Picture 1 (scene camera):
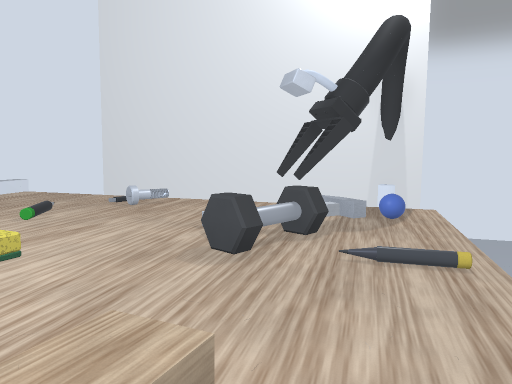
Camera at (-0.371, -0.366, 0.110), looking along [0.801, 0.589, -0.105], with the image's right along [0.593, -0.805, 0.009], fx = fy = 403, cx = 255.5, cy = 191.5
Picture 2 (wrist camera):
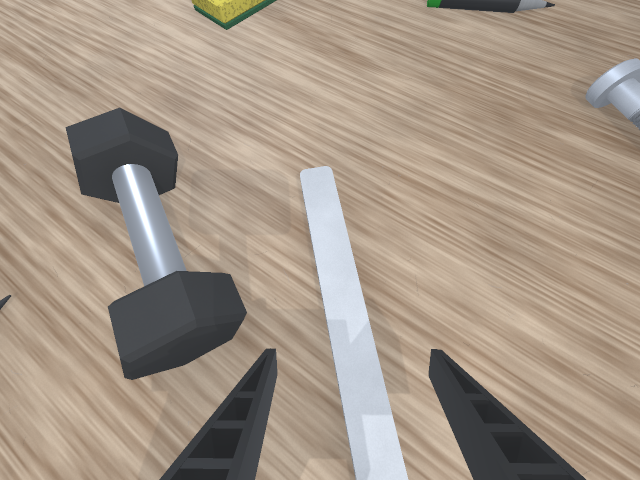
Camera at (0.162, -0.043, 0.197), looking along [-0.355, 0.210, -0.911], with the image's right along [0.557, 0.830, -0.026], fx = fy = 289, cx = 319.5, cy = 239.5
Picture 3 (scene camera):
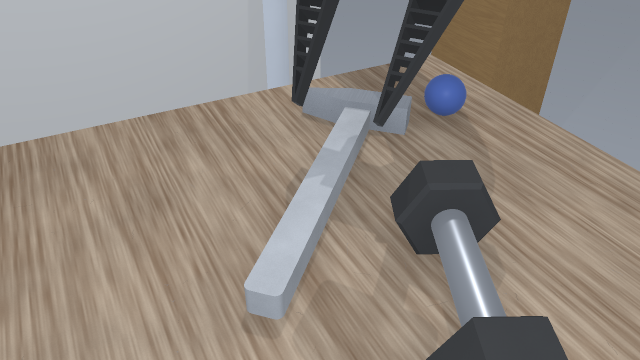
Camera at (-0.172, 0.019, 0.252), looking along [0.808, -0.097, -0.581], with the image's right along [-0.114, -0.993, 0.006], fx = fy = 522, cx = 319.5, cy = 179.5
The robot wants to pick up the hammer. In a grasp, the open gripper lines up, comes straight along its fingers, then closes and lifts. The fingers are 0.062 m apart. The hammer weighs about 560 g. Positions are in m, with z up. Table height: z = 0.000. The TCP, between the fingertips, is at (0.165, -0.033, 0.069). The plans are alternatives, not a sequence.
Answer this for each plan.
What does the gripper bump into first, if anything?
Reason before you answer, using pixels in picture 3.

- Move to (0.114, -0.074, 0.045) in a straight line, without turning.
Path of the gripper's tip: (336, 113) to (404, 177)
Height above the table: 0.069 m to 0.045 m
After 0.042 m, a finger hits the dumbbell at (421, 161).
Answer: The dumbbell

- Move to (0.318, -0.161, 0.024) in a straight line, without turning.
Path of the gripper's tip: (336, 113) to (435, 76)
Height above the table: 0.069 m to 0.024 m
After 0.153 m, a finger hits the ball at (448, 91).
Answer: The ball

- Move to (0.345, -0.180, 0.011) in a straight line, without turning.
Path of the gripper's tip: (336, 113) to (444, 76)
Height above the table: 0.069 m to 0.011 m
After 0.151 m, a finger hits the ball at (447, 91).
Answer: The ball
